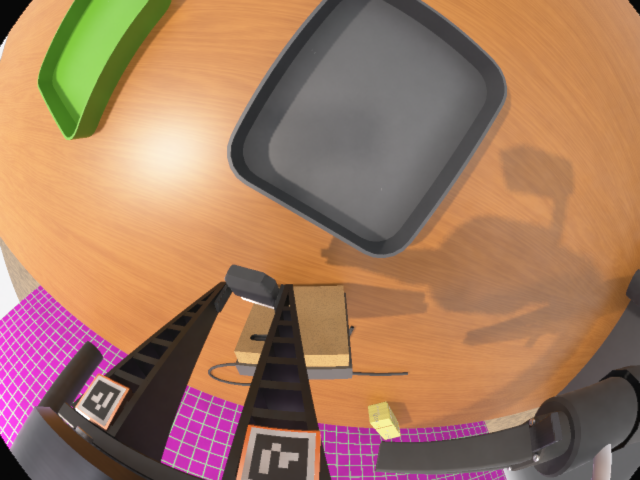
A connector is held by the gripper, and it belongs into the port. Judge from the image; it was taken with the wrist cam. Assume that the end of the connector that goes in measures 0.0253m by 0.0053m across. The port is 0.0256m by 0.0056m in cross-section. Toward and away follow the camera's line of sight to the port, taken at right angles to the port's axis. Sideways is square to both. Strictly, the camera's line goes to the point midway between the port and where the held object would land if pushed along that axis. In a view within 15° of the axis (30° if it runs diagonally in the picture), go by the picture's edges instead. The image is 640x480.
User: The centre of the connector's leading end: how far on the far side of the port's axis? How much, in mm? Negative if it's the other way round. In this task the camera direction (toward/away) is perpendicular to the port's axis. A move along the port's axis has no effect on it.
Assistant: 5.0

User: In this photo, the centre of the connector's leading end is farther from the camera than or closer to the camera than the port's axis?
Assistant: Farther

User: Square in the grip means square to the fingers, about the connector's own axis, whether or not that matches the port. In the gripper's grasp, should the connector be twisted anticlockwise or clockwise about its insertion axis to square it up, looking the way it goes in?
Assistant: Anticlockwise

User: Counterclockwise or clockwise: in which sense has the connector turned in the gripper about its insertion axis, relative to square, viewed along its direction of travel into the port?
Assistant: Clockwise

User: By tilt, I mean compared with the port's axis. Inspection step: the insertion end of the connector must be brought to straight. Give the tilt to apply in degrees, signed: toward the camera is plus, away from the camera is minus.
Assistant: 23.4°

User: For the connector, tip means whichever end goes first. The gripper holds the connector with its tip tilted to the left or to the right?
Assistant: The tip is tilted to the right.

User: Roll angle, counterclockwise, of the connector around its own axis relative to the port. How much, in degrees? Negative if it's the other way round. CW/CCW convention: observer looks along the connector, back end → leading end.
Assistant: -16.4

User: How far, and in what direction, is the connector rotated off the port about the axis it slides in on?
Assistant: 16.4 degrees clockwise

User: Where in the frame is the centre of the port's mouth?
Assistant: [270, 338]

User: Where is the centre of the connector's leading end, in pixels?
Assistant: [260, 300]

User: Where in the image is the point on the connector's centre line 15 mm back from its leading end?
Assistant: [252, 286]

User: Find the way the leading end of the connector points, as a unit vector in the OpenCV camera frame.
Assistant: [0.04, 0.67, 0.74]

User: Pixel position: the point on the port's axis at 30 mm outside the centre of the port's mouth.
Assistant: [260, 298]

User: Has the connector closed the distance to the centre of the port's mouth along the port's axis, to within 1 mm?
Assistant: No

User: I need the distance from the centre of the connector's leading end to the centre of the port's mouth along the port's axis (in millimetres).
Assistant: 25.1

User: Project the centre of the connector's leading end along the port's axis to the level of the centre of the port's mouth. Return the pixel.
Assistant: [268, 332]

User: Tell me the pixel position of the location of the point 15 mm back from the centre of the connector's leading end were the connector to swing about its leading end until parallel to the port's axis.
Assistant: [255, 277]

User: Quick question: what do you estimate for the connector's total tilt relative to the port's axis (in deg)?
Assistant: 25.1
